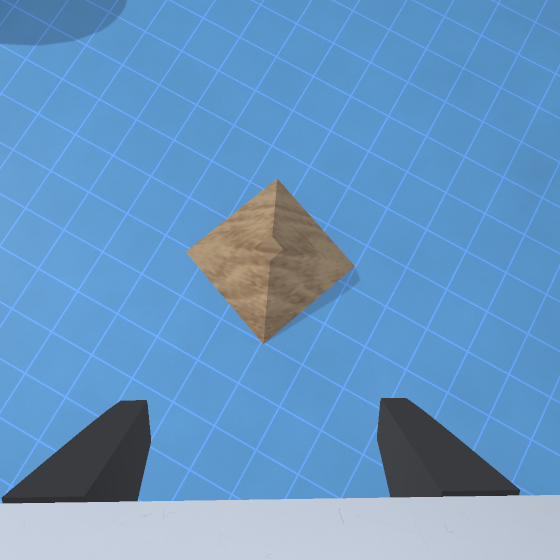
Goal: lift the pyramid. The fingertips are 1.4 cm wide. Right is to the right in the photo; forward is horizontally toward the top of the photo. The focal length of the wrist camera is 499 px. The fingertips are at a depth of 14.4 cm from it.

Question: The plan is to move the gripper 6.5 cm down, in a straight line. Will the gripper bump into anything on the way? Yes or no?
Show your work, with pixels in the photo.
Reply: Path of the gripper's tip: (264, 419) to (264, 401)
Height above the table: 9.0 cm to 2.5 cm
Nothing is in the way.
Answer: No
